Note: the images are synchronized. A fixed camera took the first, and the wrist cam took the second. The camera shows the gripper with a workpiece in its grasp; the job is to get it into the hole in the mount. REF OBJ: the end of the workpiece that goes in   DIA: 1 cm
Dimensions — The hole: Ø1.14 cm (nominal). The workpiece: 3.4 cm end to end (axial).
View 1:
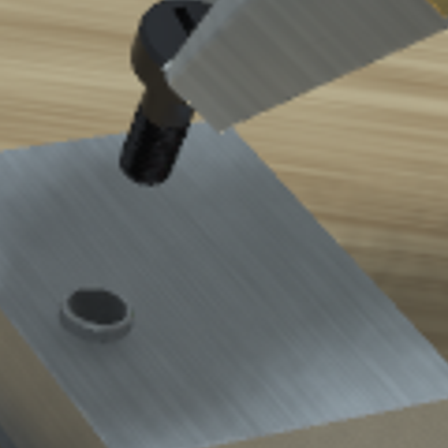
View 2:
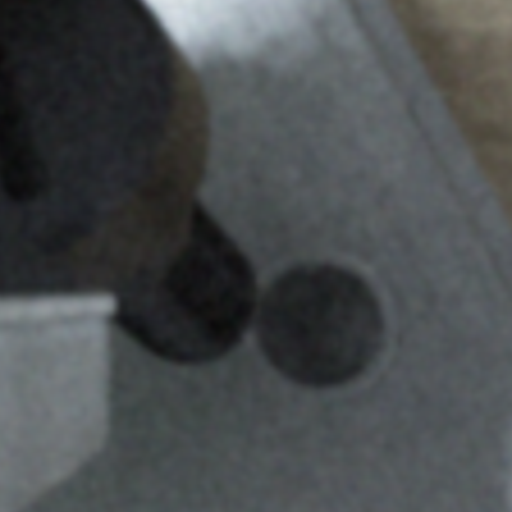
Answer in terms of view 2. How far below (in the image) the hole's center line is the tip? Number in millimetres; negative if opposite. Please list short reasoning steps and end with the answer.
Tip at (194, 302), hole at (318, 324)
Gap along the axis ≈ 31.4 mm
Pushed straight in, it lands at (285, 323)
Its miss has a component of 1.9 px toward the top of the picture
Scale that way ≈ 11.0 px/mm
Offset = 1.9 / 11.0 = 0.2 mm
=> -0.2

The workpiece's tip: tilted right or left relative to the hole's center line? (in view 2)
Right

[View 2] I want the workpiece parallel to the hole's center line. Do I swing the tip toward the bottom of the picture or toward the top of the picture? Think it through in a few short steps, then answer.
Tip at (194, 302)
30 mm back along its center line: (25, 126)
If it were straight, that would be at (44, 268)
The difference has a component of 145.9 px toward the top of the picture
At about 18.16 px/mm, that's 145.9 / 18.16 = 8.0 mm
Its back end leans asin(8.0 / 30) = 15° that way, so its tip points toward the bottom of the picture
=> Up
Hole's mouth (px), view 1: (97, 306)
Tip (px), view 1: (144, 166)
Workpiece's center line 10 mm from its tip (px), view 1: (158, 128)
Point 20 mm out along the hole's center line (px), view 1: (117, 217)
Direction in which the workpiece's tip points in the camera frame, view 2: [0.46, 0.42, 0.78]
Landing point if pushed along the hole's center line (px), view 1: (113, 308)
